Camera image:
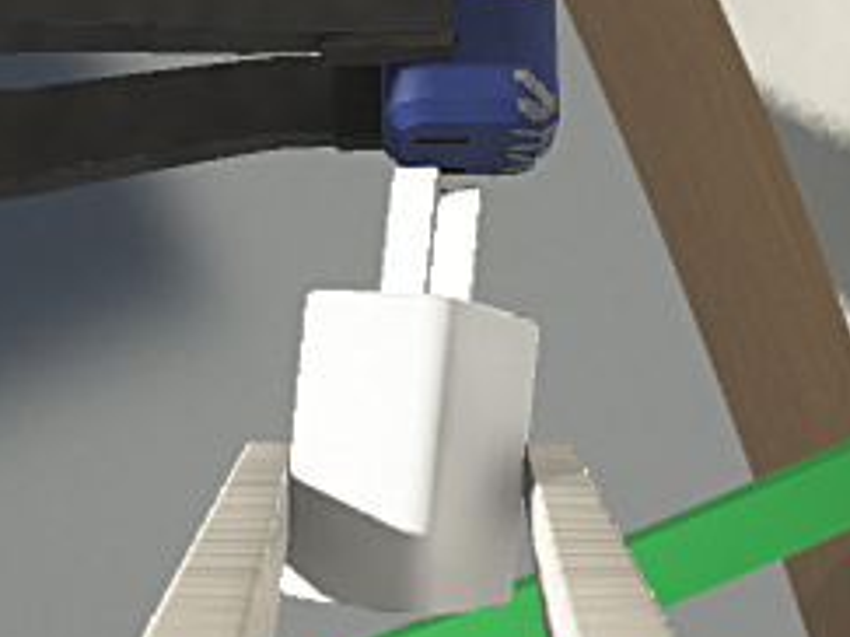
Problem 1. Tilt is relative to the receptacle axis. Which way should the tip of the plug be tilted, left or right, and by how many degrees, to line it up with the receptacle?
Left, 6 degrees

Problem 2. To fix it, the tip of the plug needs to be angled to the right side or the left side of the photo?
It needs to be angled to the left side.

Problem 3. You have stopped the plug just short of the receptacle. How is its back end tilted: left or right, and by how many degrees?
Left, 6°

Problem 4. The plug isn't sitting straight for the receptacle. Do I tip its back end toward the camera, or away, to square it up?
Toward

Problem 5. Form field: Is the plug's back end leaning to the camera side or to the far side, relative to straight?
The back end leans 6° to the far side.
